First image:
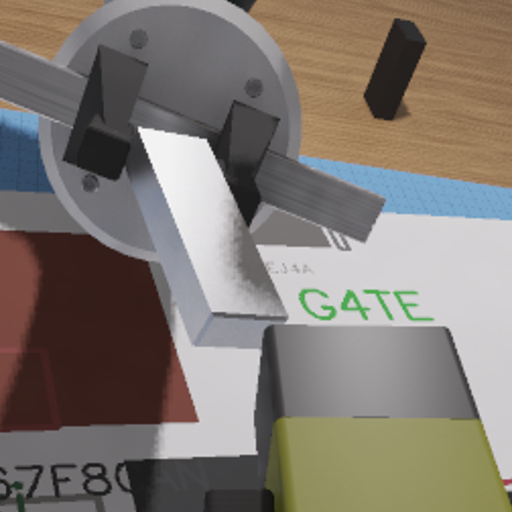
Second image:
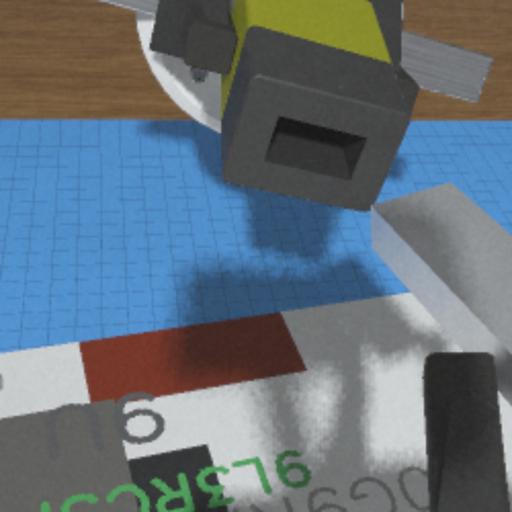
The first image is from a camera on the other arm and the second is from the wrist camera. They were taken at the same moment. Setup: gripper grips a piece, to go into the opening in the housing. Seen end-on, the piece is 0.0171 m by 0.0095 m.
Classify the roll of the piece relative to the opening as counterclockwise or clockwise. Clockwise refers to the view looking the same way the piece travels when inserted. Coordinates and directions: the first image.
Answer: counterclockwise

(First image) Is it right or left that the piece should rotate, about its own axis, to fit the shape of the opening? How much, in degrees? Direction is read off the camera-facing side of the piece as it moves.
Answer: 20.4 degrees left

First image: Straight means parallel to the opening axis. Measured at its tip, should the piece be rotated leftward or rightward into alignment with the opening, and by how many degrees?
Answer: Leftward, 13.5°

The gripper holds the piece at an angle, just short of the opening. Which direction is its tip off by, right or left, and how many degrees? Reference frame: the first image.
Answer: Right, 13.5 degrees

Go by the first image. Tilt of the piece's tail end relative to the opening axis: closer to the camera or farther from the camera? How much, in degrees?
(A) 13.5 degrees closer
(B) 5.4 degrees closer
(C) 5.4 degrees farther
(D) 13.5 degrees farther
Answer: A

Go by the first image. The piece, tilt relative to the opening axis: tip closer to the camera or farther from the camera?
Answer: farther

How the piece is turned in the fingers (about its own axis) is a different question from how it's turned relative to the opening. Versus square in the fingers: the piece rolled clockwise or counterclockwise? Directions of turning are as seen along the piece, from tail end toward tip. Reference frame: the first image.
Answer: counterclockwise
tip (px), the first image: (241, 334)
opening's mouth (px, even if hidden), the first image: (347, 376)
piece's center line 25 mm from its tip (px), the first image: (203, 242)
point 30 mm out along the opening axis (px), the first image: (326, 275)
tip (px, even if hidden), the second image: (409, 213)
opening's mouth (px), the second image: (315, 149)
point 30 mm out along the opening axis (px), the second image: (331, 244)
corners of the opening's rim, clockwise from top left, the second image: (278, 115), (367, 137), (350, 180), (263, 161)
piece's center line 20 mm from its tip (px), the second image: (464, 268)
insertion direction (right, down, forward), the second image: [-0.13, -0.63, 0.76]
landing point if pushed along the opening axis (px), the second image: (398, 175)
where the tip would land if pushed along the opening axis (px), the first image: (245, 381)
